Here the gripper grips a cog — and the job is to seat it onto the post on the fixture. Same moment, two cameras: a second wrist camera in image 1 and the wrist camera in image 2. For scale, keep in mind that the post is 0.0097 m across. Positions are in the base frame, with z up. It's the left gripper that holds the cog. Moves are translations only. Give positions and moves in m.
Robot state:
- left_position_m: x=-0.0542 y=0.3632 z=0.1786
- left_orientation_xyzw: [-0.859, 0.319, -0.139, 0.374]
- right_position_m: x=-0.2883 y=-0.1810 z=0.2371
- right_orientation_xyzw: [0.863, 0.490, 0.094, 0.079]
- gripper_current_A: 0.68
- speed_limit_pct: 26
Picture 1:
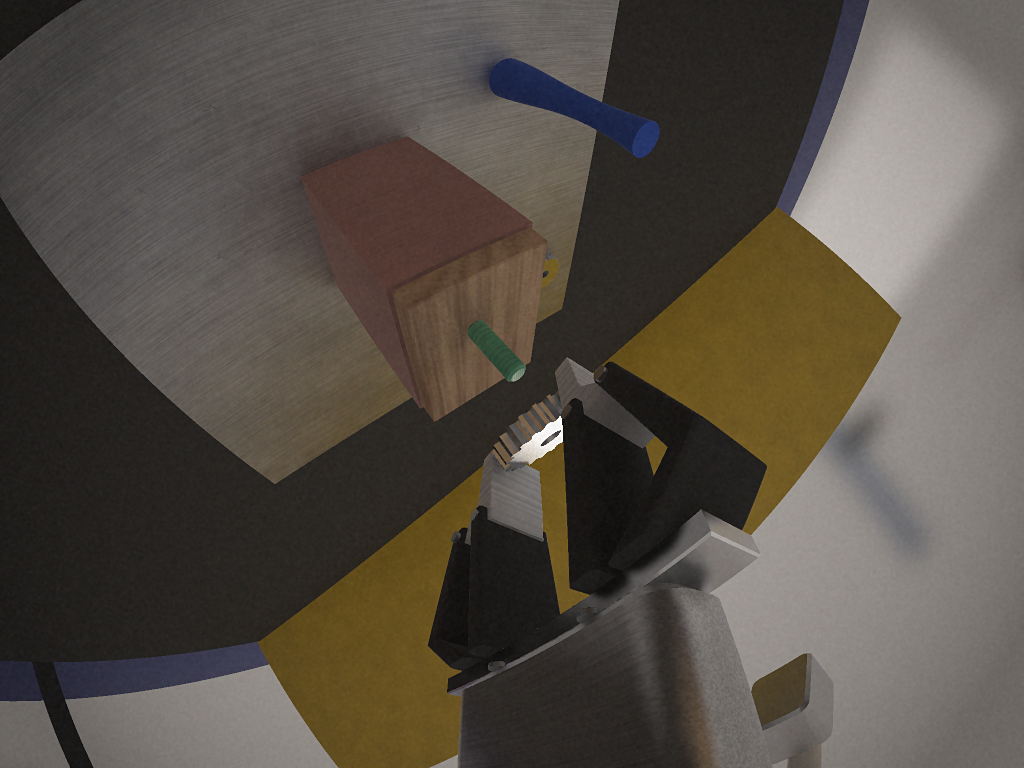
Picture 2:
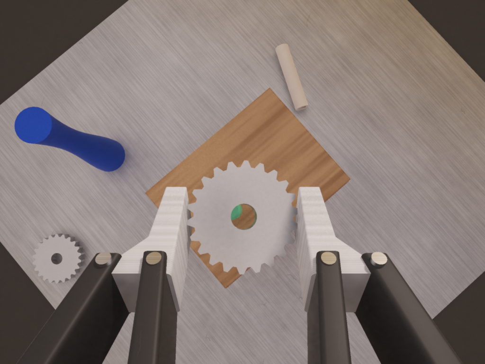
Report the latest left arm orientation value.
[-0.859, 0.319, -0.139, 0.374]
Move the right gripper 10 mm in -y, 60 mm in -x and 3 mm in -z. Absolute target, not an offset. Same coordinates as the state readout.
x=-0.3483 y=-0.1910 z=0.2341
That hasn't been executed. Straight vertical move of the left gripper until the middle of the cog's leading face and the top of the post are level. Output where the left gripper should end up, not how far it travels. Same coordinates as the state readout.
x=-0.0542 y=0.3632 z=0.1583
